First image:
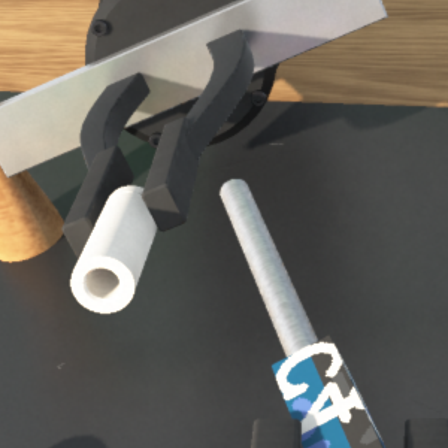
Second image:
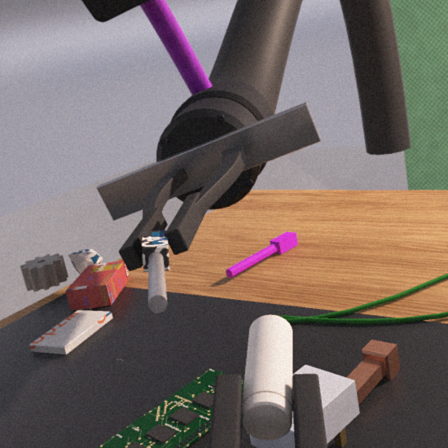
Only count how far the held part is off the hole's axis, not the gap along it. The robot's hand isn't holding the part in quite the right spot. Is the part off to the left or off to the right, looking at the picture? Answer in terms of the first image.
It's off to the right.
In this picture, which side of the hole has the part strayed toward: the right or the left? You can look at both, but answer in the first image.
It has strayed toward the right.
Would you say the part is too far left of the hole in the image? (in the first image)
No
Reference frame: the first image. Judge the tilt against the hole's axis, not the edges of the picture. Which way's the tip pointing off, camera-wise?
Toward the camera.
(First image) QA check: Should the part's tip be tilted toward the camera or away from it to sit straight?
The tip should be tilted 3° away from the camera.
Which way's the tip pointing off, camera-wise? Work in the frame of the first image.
Toward the camera.
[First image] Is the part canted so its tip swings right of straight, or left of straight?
Left
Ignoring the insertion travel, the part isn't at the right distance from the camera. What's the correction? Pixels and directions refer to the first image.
Move it farther from the camera.
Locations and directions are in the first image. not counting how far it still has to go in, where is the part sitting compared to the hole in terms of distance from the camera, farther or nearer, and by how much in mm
nearer, 26.5 mm
